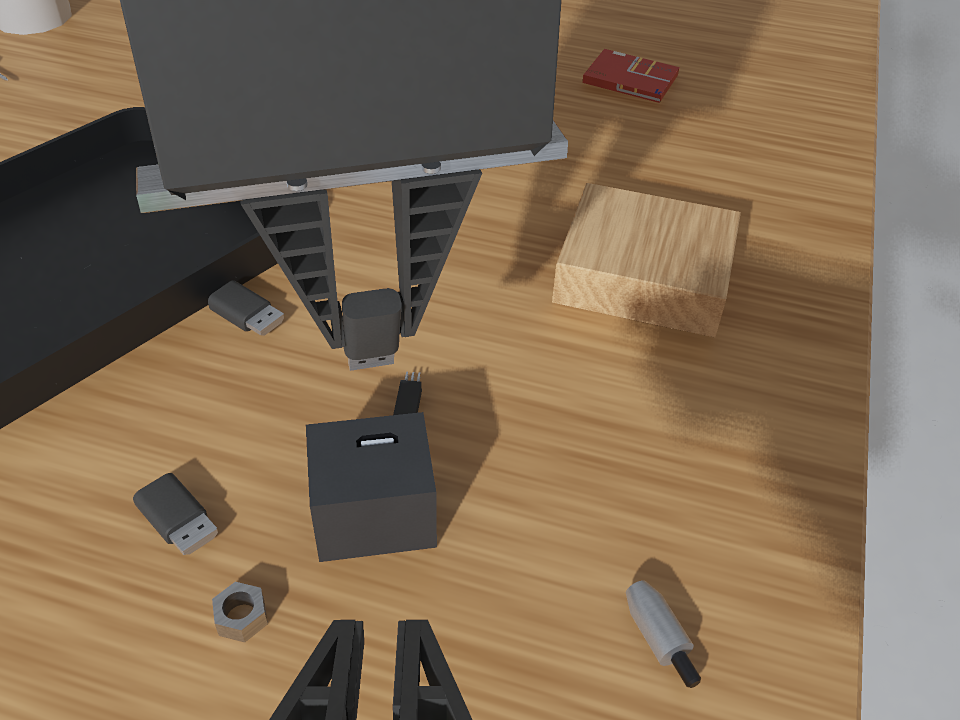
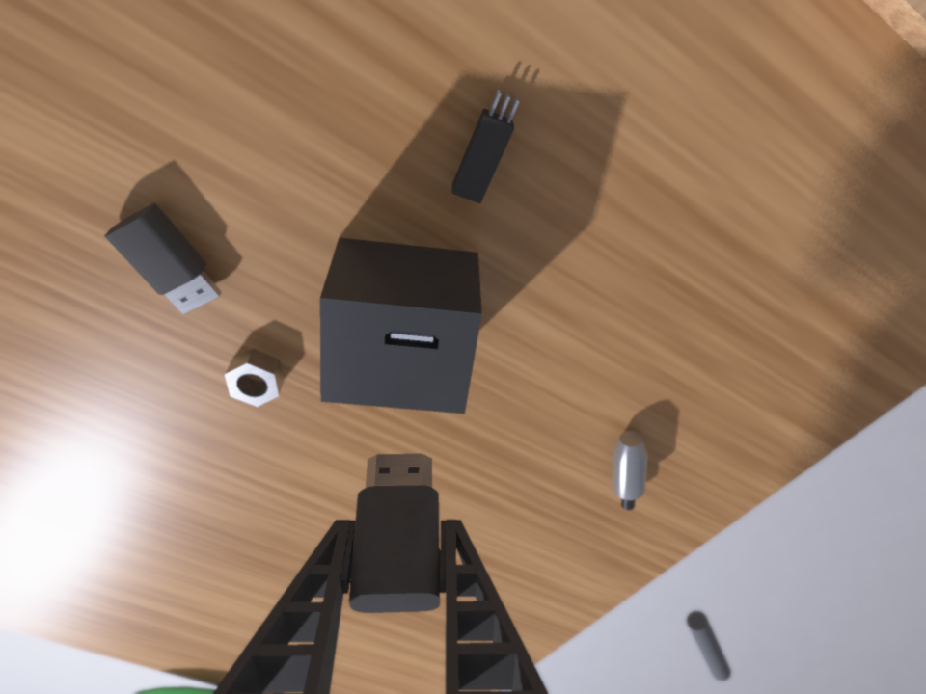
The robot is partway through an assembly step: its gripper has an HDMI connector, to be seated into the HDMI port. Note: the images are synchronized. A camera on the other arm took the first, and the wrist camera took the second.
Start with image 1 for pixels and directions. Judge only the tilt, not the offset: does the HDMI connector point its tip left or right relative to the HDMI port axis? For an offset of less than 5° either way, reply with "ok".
ok
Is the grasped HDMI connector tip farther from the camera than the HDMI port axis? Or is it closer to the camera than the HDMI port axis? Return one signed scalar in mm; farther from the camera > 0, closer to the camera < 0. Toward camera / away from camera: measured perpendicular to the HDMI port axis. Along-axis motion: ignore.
-2
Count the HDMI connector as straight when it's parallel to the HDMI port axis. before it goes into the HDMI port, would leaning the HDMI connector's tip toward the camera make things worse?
no
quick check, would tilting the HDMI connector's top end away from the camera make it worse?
no
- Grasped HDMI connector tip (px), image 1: (370, 361)
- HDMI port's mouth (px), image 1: (377, 439)
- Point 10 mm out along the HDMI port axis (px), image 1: (375, 420)
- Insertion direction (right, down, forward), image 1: [-0.03, 0.70, 0.72]
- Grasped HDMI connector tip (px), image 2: (400, 458)
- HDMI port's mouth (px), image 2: (411, 339)
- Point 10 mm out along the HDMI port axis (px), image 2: (409, 362)
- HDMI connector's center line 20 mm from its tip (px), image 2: (396, 546)
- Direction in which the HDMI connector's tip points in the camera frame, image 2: [-0.04, -0.74, 0.67]
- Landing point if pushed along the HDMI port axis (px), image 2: (410, 346)
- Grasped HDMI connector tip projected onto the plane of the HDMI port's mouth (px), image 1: (377, 444)
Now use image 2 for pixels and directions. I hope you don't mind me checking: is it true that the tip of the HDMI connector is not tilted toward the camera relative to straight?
No
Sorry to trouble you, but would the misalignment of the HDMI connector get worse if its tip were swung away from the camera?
No
